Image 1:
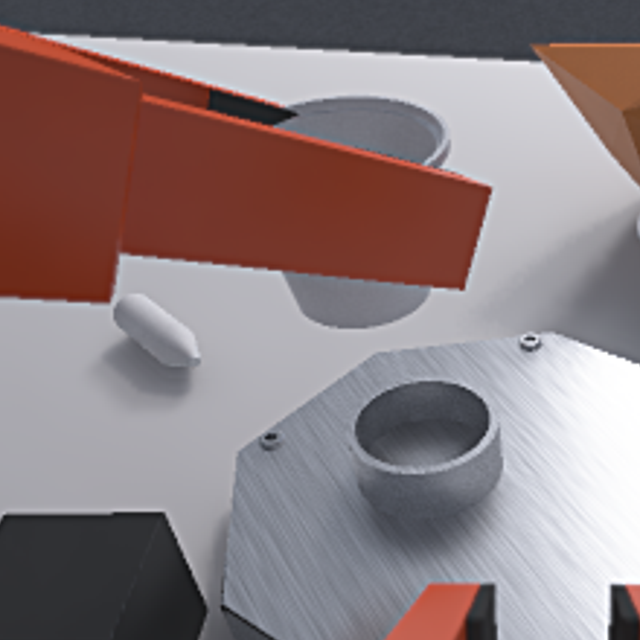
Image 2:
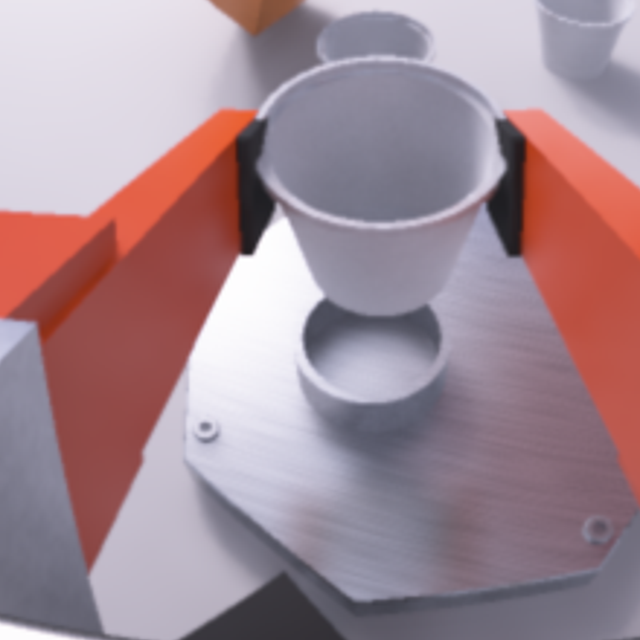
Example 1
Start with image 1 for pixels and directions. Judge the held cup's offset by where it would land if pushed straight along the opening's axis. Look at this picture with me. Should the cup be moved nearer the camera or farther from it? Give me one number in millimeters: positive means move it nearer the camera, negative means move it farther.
-8 mm

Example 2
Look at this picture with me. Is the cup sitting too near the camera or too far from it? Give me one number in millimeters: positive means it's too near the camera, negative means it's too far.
+8 mm

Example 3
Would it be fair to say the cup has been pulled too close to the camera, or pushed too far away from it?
pulled

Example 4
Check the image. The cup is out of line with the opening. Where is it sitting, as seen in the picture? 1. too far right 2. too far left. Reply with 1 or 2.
2

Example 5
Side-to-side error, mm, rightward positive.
-7 mm

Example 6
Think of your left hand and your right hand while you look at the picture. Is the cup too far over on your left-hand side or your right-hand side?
It's too far over on the left-hand side.
